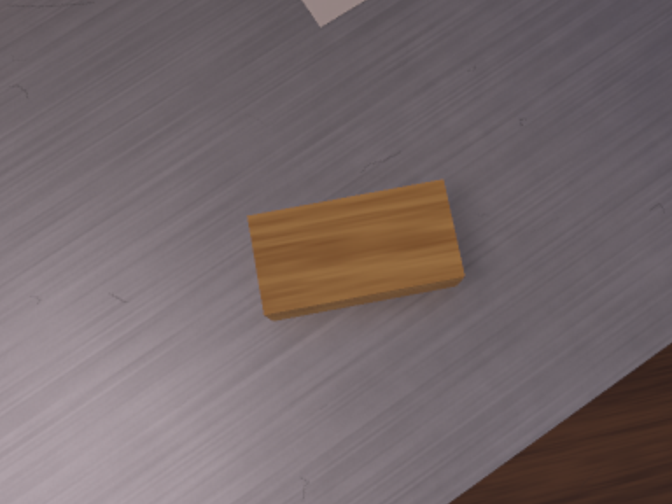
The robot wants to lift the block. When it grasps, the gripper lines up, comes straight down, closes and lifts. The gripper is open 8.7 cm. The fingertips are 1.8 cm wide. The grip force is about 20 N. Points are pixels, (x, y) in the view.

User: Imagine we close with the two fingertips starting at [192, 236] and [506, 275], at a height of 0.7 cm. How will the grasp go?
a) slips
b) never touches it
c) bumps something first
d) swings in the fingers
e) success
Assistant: e
